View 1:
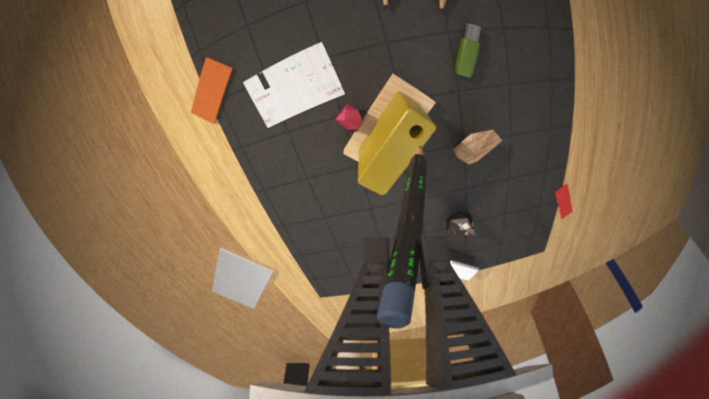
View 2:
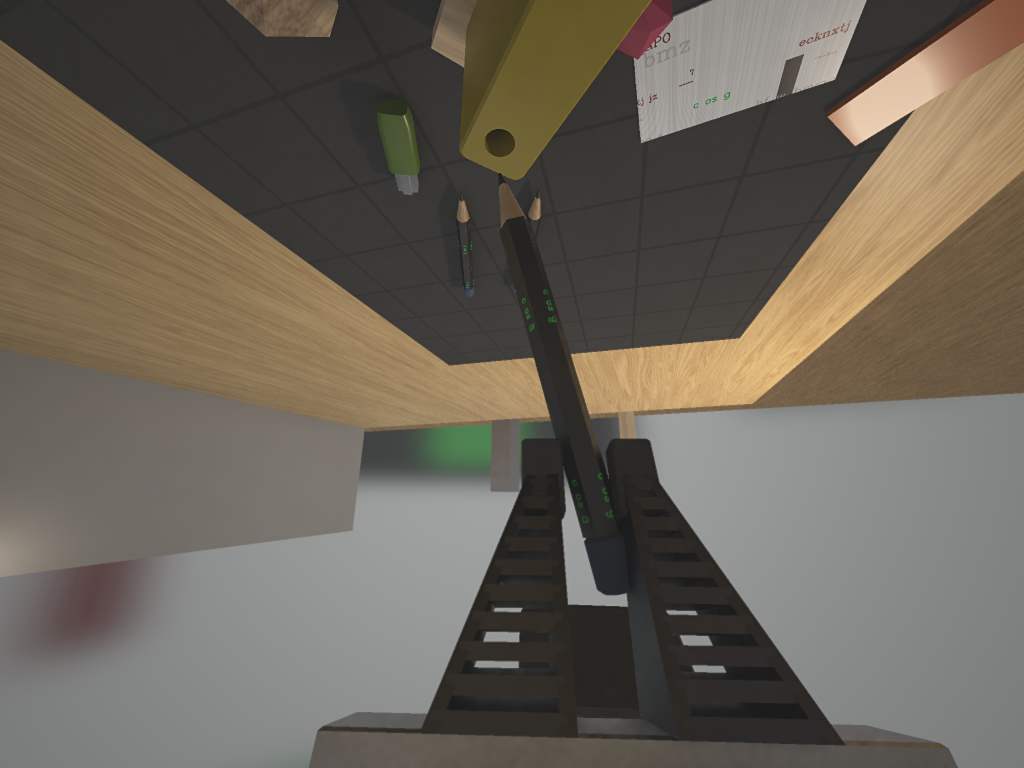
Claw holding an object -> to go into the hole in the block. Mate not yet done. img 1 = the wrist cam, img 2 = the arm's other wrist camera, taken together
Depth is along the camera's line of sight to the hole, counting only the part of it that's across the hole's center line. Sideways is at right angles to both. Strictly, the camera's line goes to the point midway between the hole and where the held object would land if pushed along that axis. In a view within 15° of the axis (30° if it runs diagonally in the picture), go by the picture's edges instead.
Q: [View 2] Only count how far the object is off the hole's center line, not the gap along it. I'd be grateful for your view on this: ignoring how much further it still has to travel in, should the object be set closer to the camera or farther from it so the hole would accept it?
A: farther
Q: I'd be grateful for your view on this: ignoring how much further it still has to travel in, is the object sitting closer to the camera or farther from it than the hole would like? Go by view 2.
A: closer
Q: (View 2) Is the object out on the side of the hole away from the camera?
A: No
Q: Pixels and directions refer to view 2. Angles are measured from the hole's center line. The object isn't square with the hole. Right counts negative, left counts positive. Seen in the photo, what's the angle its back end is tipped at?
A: -14°
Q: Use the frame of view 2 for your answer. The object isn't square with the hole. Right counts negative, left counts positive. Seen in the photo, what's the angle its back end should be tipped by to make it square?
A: 14°
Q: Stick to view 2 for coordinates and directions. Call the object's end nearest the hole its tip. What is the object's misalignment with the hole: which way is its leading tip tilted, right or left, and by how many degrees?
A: Left, 14 degrees
